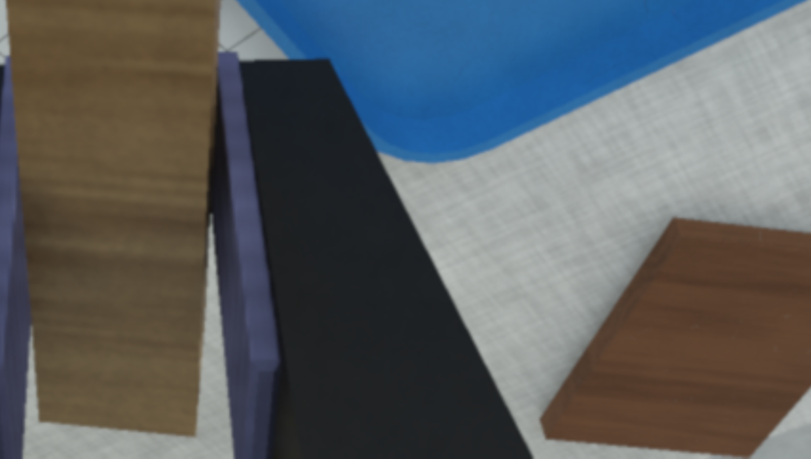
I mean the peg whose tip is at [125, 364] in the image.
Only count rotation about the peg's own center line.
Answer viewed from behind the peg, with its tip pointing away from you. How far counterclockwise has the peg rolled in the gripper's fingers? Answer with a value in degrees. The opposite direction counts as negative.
-7.3

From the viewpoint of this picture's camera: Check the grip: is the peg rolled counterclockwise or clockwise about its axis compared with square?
Clockwise

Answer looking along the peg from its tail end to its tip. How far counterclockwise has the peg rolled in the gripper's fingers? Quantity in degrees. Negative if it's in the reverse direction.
-7.3

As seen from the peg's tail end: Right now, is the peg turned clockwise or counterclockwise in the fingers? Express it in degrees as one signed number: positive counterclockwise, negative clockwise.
-7.3
